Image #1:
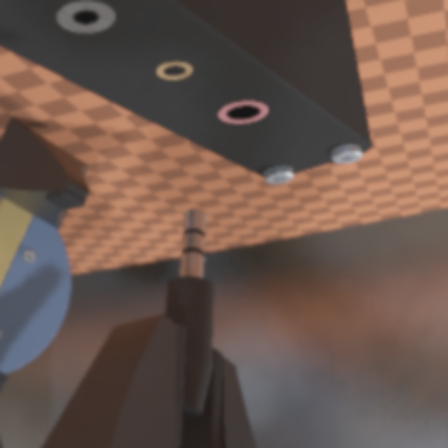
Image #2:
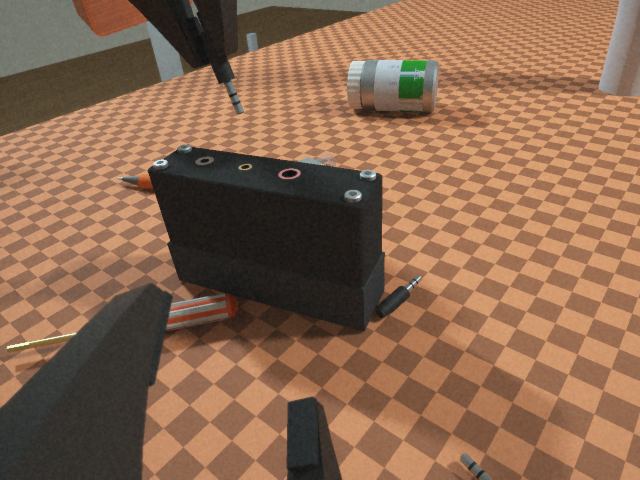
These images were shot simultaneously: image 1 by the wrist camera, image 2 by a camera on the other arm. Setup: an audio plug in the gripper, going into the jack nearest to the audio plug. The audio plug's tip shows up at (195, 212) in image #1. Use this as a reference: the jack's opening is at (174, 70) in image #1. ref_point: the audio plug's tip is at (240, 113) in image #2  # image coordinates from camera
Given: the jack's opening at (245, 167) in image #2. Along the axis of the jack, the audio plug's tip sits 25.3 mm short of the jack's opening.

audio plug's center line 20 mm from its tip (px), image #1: (188, 322)
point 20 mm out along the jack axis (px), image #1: (182, 179)
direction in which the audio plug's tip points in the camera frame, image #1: [-0.03, -0.77, 0.64]
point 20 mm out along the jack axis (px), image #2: (237, 125)
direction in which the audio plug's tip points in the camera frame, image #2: [0.33, 0.86, 0.39]
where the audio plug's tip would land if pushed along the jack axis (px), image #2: (250, 167)
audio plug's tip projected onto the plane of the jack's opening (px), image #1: (184, 73)
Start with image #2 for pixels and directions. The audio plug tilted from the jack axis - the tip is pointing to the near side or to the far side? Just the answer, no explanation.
near side
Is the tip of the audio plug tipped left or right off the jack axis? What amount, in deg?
right, 13°
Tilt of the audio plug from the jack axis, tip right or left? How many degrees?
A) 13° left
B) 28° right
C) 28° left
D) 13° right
D
